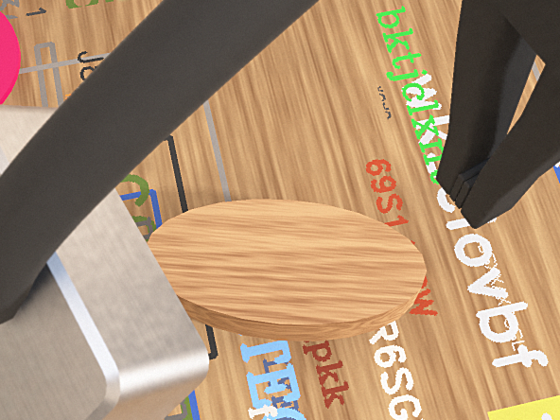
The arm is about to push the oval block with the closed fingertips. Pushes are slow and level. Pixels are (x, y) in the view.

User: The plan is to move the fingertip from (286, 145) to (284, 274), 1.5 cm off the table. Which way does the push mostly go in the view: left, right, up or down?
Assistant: down

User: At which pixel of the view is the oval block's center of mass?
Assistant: (284, 270)

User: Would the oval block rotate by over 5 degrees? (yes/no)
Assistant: no
